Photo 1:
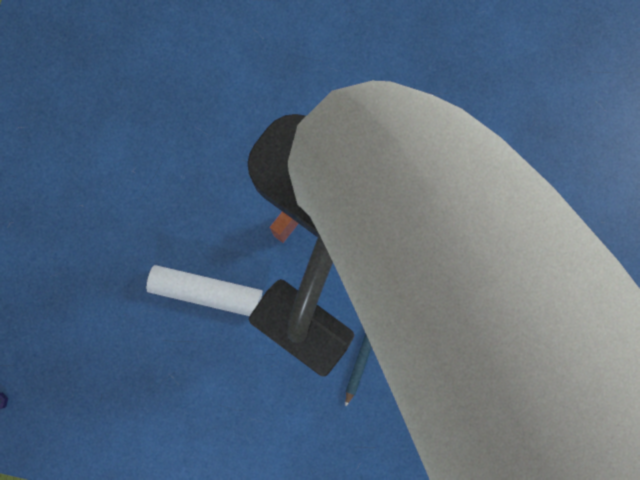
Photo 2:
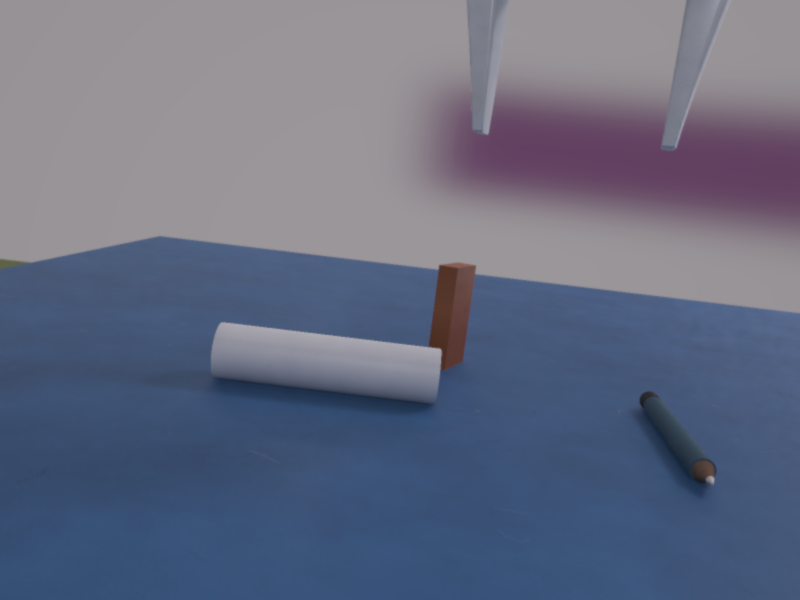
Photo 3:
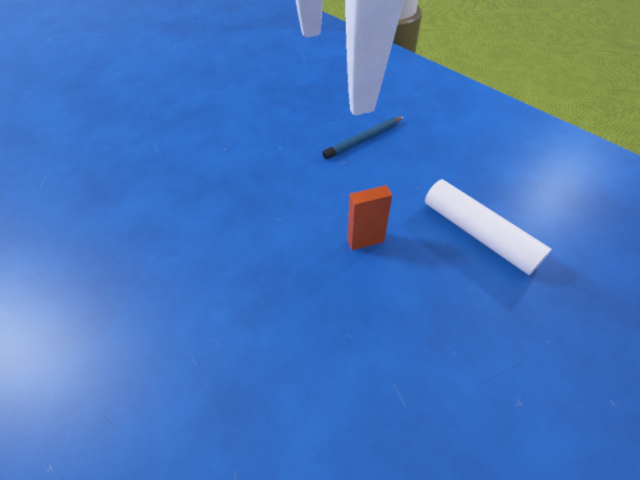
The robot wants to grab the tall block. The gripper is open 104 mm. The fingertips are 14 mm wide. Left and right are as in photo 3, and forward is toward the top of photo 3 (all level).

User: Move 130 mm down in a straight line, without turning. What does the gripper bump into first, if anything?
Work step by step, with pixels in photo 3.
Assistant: Path of the gripper's tip: [333, 68] to [334, 194]
Height above the table: 145 mm to 15 mm
After 82 mm, a finger hits the tall block at [362, 200].
Answer: The tall block
